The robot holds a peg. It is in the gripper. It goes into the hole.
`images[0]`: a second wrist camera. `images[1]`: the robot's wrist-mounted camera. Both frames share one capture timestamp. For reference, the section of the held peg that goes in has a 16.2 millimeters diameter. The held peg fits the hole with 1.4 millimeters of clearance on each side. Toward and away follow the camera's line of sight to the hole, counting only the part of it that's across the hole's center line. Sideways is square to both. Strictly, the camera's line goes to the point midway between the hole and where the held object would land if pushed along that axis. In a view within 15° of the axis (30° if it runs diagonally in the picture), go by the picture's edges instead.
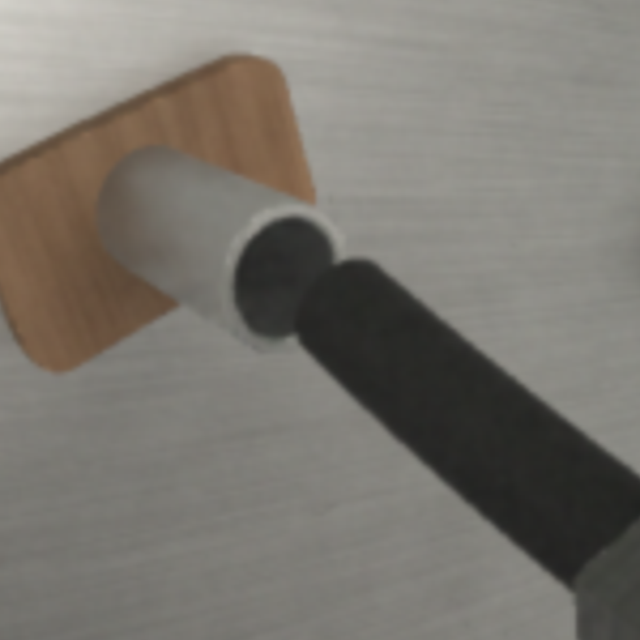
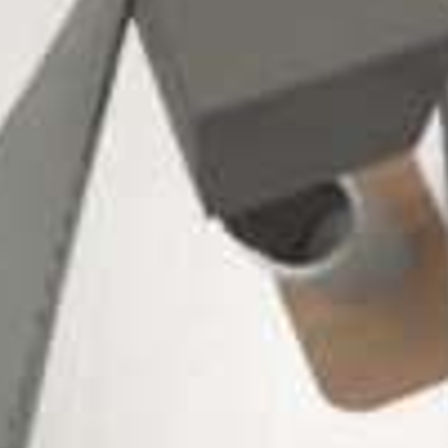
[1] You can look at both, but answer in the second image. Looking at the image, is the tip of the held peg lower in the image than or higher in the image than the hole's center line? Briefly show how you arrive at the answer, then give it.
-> Leading end at (264, 206), hole at (296, 213)
Gap along the axis ≈ 18.3 mm
Pushed straight in, it lands at (291, 224)
Its miss has a component of 10.7 px down in the image
Scale that way ≈ 5.32 px/mm
Offset = 10.7 / 5.32 = 2.0 mm
Answer: lower
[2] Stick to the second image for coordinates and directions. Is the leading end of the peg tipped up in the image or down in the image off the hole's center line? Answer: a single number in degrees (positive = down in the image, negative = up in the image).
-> 3
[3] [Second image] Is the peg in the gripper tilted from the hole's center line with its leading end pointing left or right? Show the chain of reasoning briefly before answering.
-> Leading end at (264, 206)
50 mm back along its center line: (271, 115)
If it were straight, that would be at (162, 132)
The difference has a component of 102.8 px right
At about 7.57 px/mm, that's 102.8 / 7.57 = 13.6 mm
Its rear end leans asin(13.6 / 50) = 16° that way, so its leading end points left
Answer: left
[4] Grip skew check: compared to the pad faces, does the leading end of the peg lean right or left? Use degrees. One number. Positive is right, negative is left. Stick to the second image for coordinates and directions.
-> 0
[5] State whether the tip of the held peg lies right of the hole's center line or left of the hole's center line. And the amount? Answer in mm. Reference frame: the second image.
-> 0.8 mm left
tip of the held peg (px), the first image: (341, 308)
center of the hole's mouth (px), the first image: (288, 279)
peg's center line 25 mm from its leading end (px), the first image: (452, 407)
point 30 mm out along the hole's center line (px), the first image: (401, 335)
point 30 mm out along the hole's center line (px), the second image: (250, 180)
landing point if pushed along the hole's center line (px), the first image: (277, 276)
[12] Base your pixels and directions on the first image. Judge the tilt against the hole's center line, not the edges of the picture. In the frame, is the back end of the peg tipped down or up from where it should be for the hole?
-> down
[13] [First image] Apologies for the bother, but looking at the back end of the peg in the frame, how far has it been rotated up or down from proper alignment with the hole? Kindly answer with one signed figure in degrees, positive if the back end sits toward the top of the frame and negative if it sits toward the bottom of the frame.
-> -12°
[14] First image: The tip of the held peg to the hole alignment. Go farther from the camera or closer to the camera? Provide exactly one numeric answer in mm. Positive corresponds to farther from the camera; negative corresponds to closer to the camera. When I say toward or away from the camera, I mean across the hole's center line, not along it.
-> 2.1
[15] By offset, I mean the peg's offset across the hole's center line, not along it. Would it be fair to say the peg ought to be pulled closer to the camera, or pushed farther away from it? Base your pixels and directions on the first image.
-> pushed
